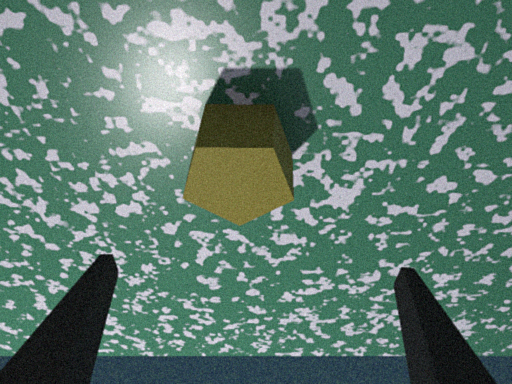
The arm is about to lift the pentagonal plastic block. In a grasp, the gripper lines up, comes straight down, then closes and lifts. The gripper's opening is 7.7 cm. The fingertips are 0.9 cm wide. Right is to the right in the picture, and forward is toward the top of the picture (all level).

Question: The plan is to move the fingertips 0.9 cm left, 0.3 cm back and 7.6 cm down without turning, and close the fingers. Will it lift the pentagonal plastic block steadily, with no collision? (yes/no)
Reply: yes

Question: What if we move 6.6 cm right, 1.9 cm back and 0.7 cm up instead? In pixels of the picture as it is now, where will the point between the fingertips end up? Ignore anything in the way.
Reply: [485, 334]

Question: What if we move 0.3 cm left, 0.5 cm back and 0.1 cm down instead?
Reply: [246, 274]

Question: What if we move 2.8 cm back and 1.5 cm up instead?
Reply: [254, 366]

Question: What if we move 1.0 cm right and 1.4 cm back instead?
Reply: [290, 297]

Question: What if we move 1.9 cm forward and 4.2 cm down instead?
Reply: [261, 121]

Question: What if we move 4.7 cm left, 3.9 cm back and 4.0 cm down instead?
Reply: [144, 238]

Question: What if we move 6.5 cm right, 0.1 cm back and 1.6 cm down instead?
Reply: [476, 231]

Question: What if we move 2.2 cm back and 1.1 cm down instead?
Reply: [257, 280]
